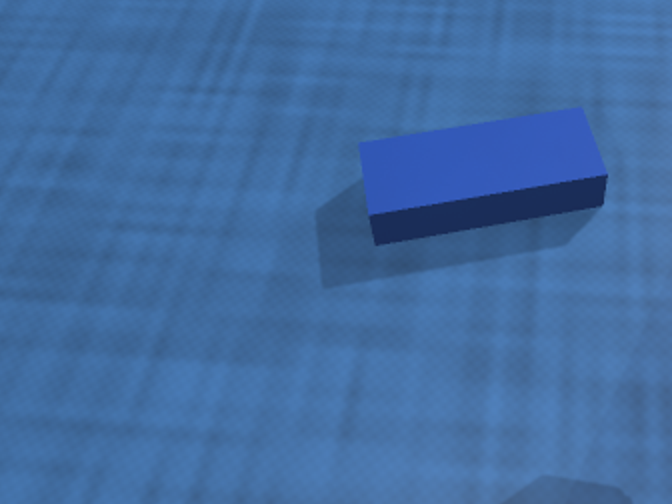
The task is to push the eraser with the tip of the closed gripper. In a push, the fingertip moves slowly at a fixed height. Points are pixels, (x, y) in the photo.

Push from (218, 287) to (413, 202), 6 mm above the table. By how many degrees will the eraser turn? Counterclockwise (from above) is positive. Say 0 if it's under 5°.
0
